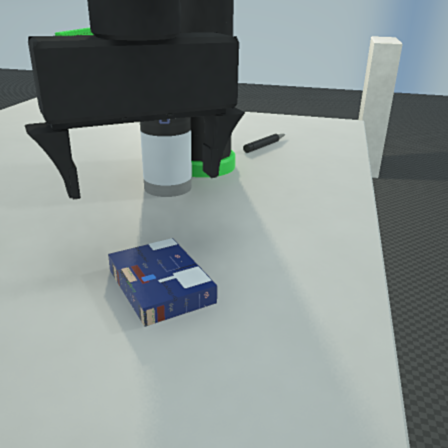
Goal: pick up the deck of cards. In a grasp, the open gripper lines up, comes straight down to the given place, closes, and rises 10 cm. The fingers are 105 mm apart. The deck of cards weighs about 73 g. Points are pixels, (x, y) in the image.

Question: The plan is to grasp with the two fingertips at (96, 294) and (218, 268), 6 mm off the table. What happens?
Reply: It's held firmly, and lifts cleanly.
